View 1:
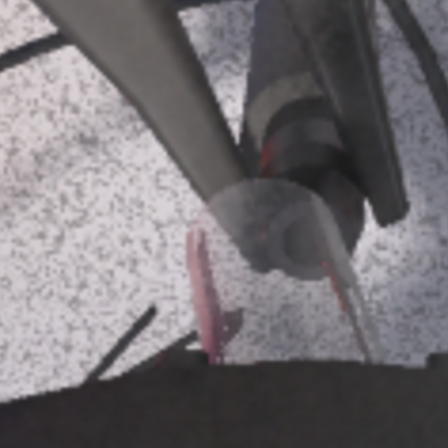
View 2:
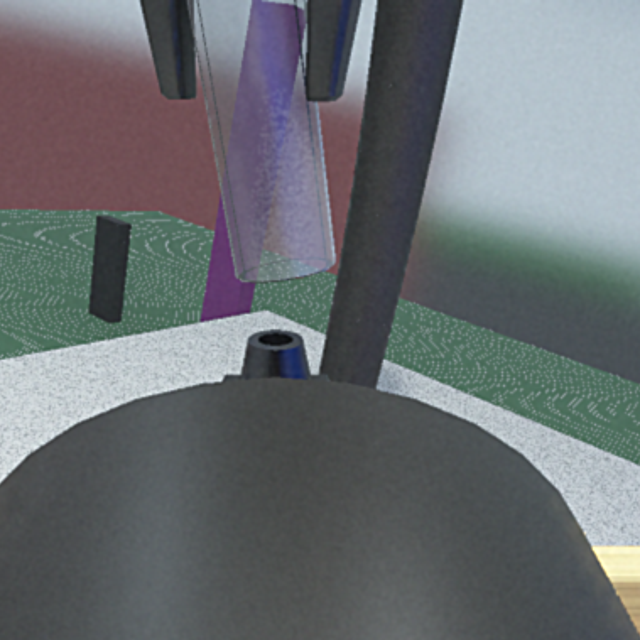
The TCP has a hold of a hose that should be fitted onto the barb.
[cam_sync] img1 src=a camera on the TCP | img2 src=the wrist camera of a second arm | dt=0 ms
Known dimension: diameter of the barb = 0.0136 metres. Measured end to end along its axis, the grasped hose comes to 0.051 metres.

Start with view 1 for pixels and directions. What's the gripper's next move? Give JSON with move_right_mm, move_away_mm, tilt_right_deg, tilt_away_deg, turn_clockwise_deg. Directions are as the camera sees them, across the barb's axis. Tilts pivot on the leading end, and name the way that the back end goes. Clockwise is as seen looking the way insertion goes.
{"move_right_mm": 5.3, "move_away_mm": 6.8, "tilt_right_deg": -9, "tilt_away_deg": 1, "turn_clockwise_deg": 0}
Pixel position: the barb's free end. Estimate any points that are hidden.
(310, 241)
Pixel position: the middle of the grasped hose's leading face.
(262, 249)
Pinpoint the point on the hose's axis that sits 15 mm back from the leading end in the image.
(281, 317)
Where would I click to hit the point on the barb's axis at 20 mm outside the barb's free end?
(308, 327)
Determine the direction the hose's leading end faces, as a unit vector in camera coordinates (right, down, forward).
[-0.15, -0.55, 0.82]
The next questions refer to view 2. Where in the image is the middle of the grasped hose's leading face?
(285, 269)
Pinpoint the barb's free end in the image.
(275, 339)
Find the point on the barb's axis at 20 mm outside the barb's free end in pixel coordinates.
(275, 232)
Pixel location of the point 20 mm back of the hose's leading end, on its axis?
(267, 141)
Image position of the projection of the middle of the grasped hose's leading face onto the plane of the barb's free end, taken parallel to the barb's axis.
(285, 356)
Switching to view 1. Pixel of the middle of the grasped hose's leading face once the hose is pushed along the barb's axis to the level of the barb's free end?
(267, 186)
